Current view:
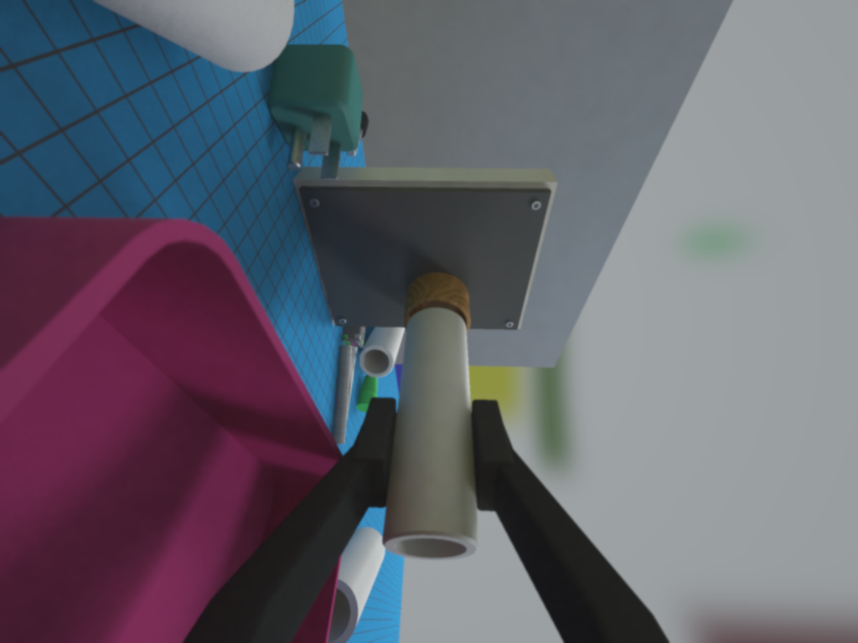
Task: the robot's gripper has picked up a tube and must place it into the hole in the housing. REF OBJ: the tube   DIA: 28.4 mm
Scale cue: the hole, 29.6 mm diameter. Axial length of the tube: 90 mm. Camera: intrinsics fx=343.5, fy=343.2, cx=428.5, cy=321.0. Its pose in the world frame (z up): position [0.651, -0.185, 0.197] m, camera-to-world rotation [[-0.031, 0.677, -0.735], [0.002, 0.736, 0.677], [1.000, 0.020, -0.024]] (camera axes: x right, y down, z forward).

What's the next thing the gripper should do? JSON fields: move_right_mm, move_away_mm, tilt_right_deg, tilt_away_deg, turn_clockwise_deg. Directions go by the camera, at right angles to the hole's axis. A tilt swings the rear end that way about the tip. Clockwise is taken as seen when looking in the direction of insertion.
{"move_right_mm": 0.1, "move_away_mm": 0.2, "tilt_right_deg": 0, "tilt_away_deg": 0, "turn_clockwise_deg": 0}
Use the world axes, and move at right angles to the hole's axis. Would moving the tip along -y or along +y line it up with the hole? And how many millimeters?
+y, 0.2 mm
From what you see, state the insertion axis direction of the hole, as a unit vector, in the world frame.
[-1.00, -0.02, 0.00]
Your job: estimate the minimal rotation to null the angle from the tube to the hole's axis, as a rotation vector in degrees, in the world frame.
[0, 0, 0]
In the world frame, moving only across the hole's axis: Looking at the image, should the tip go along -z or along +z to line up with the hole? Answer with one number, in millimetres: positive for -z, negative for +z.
-0.1
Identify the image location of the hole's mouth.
(436, 324)
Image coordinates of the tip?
(436, 329)
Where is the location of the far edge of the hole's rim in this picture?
(436, 344)
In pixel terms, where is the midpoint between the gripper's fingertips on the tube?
(433, 420)
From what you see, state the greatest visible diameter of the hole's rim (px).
60 px
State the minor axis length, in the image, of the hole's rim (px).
43 px
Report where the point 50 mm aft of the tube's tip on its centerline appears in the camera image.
(433, 423)
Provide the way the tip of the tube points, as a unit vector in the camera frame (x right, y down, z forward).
[0.04, -0.69, 0.72]
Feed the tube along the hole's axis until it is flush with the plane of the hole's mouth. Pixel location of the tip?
(436, 323)
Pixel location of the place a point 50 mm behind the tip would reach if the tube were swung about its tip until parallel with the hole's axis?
(434, 423)
